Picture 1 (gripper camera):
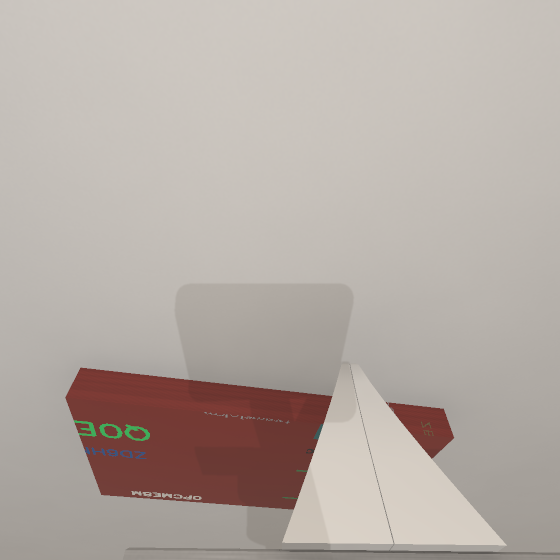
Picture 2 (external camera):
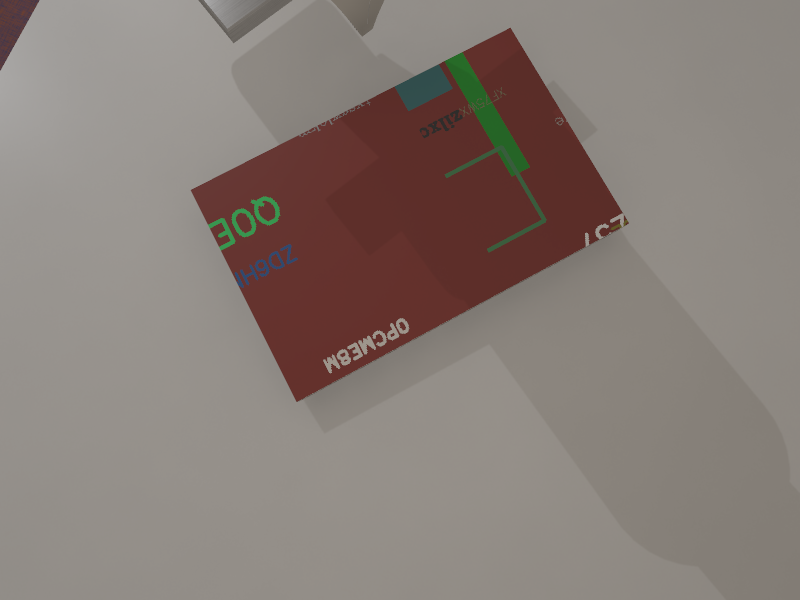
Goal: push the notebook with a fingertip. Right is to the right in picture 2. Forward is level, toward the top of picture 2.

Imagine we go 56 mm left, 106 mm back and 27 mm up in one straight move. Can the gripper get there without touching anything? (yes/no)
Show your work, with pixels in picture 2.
Path of the gripper's tip: (364, 30) to (185, 274)
Height above the table: 8 mm to 35 mm
Nothing is in the way.
Answer: yes
